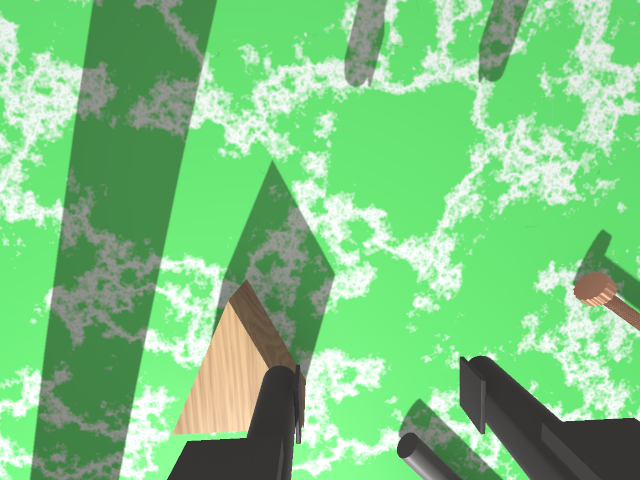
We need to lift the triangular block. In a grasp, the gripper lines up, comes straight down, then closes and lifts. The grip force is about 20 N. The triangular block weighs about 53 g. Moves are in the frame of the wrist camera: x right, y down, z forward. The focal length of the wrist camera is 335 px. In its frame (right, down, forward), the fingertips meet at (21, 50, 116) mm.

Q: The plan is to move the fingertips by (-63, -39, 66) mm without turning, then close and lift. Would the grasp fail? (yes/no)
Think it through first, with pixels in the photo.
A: Open fingertips: (191, 262) and (292, 257)
Their height above the table: 12 mm
Way in: clear.
Between the pads: nothing. They close 4 mm to the side of it.
Answer: yes
